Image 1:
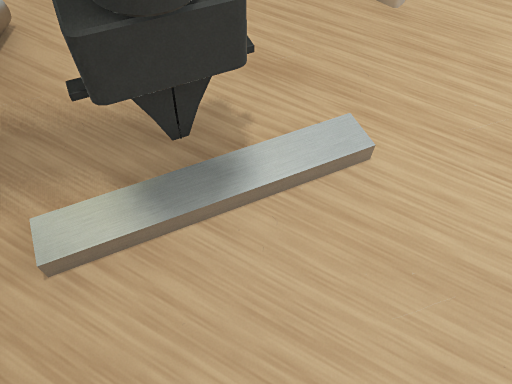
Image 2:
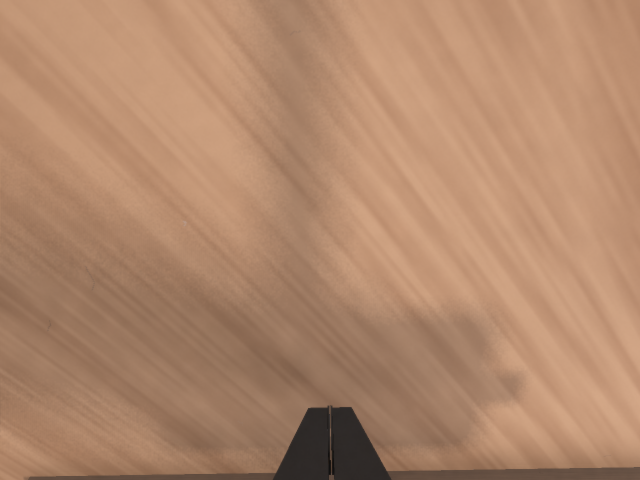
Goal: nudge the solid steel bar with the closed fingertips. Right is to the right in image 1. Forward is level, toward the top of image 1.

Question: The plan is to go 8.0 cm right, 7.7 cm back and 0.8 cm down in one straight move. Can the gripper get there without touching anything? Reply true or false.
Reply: false
